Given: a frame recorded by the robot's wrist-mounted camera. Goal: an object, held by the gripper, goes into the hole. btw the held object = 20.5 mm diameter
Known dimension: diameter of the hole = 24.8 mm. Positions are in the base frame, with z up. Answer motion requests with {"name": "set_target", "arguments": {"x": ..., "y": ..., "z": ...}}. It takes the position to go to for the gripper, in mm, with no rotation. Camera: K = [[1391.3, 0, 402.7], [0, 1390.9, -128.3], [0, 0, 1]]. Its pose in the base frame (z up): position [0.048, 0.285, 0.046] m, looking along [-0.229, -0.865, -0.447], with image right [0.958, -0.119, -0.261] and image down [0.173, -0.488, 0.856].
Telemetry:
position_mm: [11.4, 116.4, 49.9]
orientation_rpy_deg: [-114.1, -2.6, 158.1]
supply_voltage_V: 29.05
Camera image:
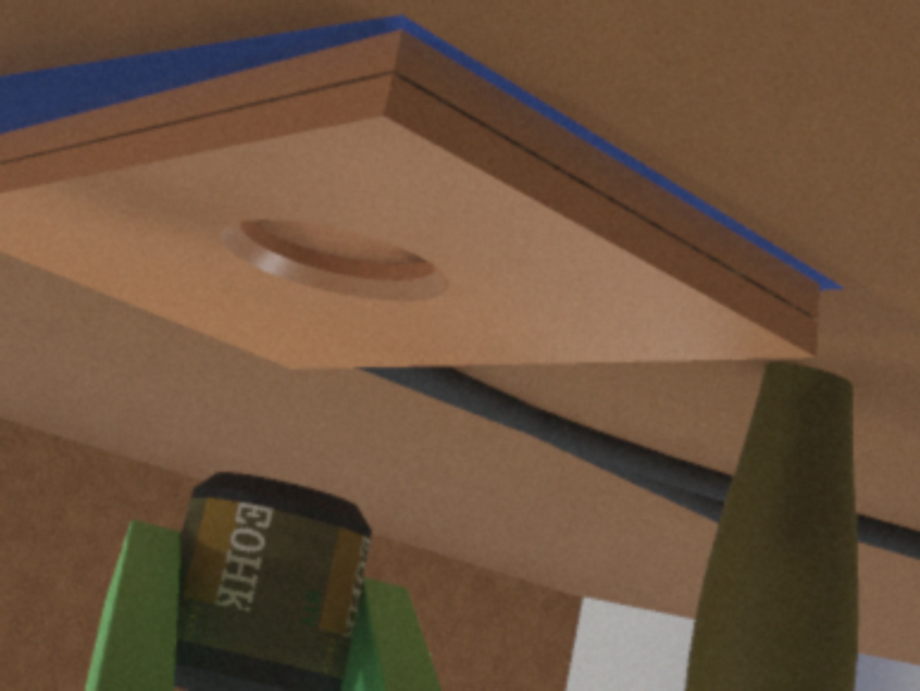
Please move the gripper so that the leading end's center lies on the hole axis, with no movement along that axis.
{"name": "set_target", "arguments": {"x": 10.6, "y": 114.9, "z": 50.0}}
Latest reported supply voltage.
29.05 V
